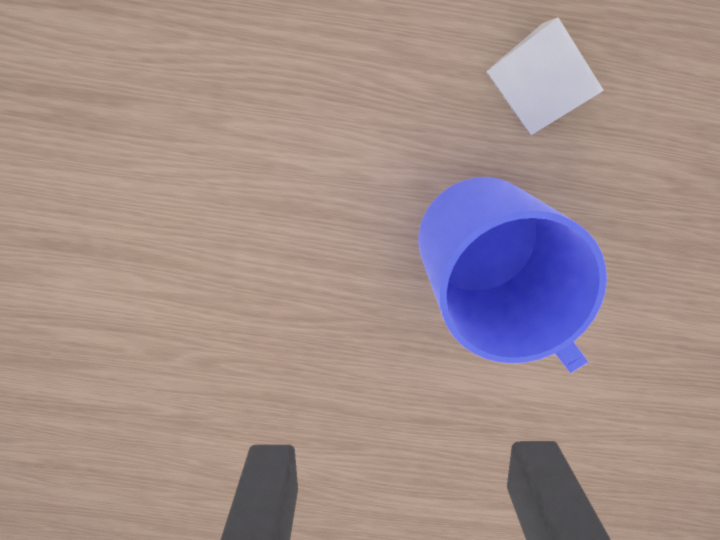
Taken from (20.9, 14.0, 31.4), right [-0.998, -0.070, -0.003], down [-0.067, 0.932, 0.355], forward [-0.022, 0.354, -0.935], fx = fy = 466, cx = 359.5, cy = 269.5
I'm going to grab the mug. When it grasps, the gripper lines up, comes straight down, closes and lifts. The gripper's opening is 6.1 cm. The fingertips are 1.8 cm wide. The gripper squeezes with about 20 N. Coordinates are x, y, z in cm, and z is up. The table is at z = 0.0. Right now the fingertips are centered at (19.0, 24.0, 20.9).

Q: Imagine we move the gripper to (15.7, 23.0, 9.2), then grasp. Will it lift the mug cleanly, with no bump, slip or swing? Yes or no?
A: Yes

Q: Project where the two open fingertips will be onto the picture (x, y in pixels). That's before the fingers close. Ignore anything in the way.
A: (389, 287) and (507, 285)

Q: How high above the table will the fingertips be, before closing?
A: 9.2 cm
